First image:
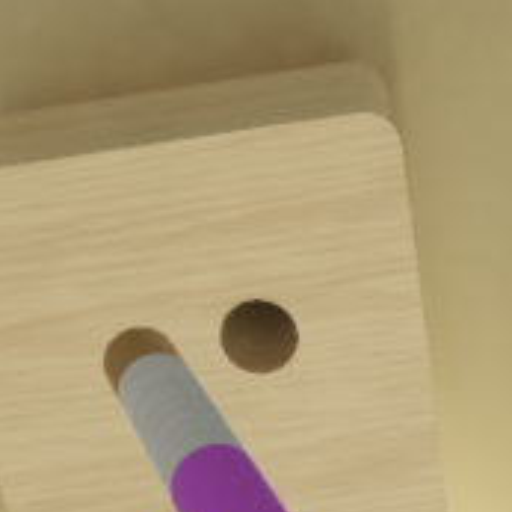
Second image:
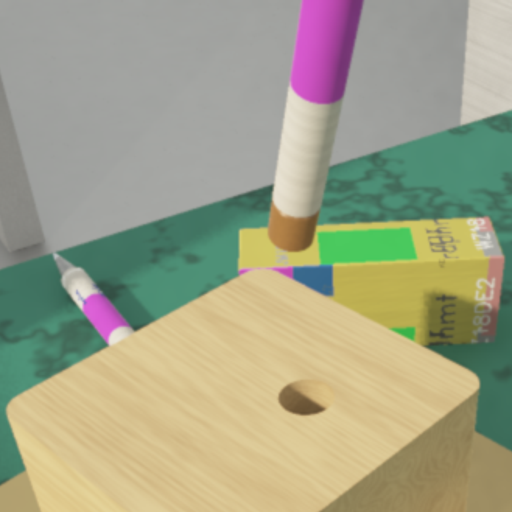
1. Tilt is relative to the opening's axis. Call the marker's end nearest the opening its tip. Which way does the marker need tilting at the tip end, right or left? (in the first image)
Right
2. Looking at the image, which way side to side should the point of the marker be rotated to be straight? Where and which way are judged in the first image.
Right
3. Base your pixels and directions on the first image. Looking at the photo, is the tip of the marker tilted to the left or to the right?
To the left.
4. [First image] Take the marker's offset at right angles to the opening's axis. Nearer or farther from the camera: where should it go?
farther
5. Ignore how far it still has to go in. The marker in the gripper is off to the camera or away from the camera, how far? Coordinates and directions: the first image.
To the camera, 5.2 mm.
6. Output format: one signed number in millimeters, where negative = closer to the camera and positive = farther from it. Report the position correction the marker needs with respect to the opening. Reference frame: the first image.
5.2
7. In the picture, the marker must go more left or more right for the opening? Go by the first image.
More right
